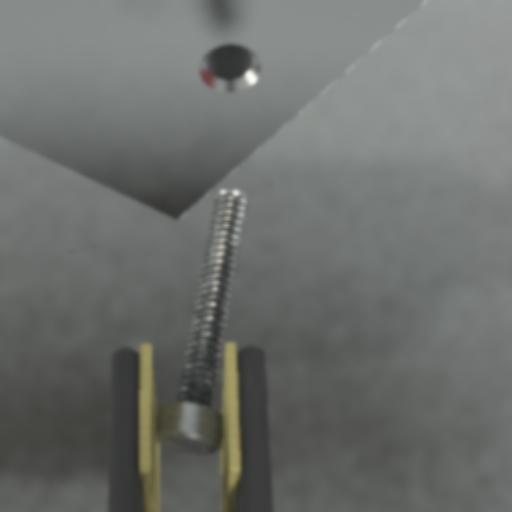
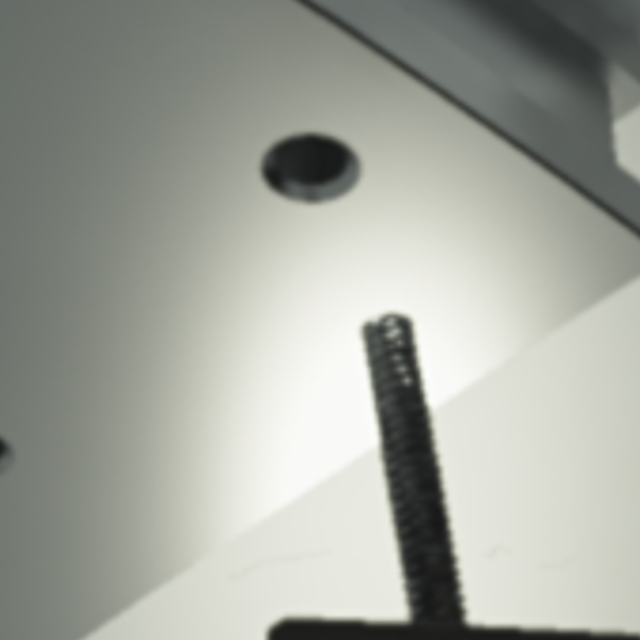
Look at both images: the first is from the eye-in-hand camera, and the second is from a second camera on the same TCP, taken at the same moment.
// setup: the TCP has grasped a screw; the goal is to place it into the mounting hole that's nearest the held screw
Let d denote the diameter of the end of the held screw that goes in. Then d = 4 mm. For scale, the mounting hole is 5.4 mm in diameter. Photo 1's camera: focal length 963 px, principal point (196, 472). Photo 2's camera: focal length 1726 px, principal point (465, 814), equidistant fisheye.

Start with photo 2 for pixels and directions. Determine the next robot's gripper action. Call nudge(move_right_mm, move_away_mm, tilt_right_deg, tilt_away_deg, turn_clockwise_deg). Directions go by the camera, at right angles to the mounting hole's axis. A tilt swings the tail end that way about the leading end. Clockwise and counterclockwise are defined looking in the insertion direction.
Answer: nudge(-5.5, -0.2, -10, -12, 0)
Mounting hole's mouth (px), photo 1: (229, 68)
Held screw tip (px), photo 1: (232, 197)
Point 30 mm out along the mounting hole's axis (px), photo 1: (238, 282)
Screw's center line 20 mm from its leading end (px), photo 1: (202, 357)
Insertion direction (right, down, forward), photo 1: [-0.02, -0.91, 0.41]
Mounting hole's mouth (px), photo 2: (311, 169)
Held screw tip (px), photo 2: (386, 324)
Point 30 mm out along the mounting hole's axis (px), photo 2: (294, 515)
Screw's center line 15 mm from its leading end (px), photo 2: (423, 530)
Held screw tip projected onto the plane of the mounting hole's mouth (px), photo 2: (388, 173)
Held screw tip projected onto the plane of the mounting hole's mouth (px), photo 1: (228, 104)
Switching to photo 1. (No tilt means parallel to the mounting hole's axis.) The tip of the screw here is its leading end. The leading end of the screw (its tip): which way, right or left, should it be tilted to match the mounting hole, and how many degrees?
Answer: Left, 12°
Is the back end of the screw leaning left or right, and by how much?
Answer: Left, 12°
